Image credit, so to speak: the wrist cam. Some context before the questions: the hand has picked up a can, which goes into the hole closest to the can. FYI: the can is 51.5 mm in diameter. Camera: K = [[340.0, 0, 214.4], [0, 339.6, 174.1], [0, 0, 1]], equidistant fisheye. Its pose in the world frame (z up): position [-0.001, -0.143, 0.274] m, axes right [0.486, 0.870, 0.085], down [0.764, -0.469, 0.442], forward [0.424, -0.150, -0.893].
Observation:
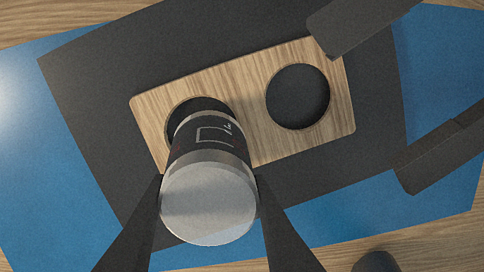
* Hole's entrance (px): (202, 132)
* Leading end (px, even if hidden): (209, 143)
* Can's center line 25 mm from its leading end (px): (209, 159)
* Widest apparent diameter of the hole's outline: 72 px
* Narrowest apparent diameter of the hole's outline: 67 px
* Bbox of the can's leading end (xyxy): [176, 112, 242, 173]
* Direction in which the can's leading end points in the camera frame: [-0.01, -0.48, 0.88]
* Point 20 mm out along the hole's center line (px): (204, 141)
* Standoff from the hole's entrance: 14.6 mm
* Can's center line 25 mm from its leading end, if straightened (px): (212, 157)
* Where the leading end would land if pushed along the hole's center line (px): (208, 136)
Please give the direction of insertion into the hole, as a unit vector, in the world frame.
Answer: [0.00, 0.00, -1.00]
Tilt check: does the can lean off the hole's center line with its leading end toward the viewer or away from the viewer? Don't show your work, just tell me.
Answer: Toward
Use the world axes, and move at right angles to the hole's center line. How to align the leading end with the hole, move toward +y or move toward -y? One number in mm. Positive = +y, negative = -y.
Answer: -1.7
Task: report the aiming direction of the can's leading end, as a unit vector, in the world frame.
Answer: [0.00, 0.09, -1.00]
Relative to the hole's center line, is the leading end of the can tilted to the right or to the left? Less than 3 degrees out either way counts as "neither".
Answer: Right
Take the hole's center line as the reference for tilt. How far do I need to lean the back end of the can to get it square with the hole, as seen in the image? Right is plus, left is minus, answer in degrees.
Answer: 4.6°
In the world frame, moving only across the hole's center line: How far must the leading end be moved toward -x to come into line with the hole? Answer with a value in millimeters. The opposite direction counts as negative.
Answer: 5.2
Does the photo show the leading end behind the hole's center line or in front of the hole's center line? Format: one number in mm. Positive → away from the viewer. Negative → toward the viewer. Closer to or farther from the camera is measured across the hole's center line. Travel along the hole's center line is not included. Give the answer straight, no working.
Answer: 4.3
